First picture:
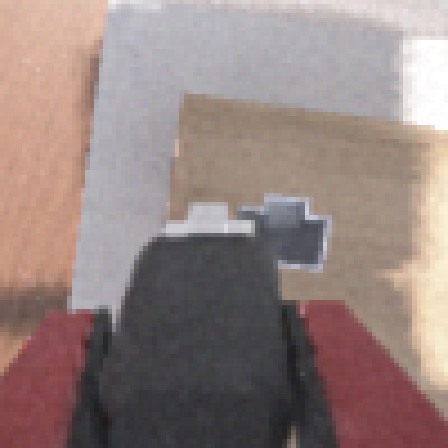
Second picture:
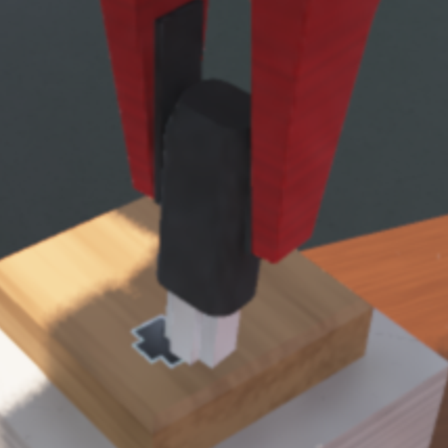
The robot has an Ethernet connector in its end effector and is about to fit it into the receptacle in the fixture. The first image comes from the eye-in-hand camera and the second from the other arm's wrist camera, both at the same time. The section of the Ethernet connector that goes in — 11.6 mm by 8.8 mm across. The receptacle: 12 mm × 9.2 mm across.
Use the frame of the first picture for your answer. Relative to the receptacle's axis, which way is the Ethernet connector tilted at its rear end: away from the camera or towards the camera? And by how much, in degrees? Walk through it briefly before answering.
If it were straight, the Ethernet connector would be seen about 19° from end-on
It's seen about 18° from end-on
Its rear end leans 19 - 18 = 1° towards the camera, so its tip points away from the camera
Final answer: Towards, 1 degree
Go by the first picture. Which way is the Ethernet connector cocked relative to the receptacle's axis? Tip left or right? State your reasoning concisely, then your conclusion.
Tip at x=211, y=243
50 mm back along its center line: x=192, y=429
If it were straight, that would be at x=227, y=436
The difference has a component of 33.1 px left
At about 11.7 px/mm, that's 33.1 / 11.7 = 2.8 mm
Its rear end leans asin(2.8 / 50) = 3° that way, so its tip points right
Final answer: Right
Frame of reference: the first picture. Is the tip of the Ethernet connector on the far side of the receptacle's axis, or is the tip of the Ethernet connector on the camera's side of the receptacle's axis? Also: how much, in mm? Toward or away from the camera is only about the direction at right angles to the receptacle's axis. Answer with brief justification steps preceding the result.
The first picture: tip at x=211, y=243, receptacle at x=280, y=238
The second picture: tip at x=199, y=343, receptacle at x=166, y=340
Let g be the gap along the axis, d the offset away from the first picture's camera, and s the offset to the right in the first picture
s ≈ -9.6 mm
In the first picture it looks -2.0 mm out along the axis: 0.33 g + 0.94 d + 0.09 s = -2.0
In the second picture it looks -0.4 mm out along the axis: 0.73 g + 0.58 d + 0.36 s = -0.4
Solving: g = 7.1 mm, d = -3.7 mm
Final answer: Camera's side, 3.7 mm
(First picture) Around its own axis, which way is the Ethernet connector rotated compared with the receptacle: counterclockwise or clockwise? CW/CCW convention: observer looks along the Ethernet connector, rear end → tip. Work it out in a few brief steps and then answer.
Across its tip, its midline runs from x=167, y=244 to x=254, y=242
Matched to the receptacle, that would run from x=168, y=236 to x=253, y=249
So it's rolled about 10° counterclockwise
Final answer: Counterclockwise
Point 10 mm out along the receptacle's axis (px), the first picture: x=288, y=263
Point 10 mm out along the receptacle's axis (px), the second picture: x=167, y=302
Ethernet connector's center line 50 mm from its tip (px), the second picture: x=223, y=119
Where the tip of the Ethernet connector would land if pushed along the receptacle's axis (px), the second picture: x=198, y=371
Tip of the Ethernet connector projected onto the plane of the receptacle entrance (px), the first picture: x=209, y=226
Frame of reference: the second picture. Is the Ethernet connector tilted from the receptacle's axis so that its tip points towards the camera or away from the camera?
Away
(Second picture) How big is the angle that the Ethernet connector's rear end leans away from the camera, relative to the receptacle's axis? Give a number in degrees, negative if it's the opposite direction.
-3
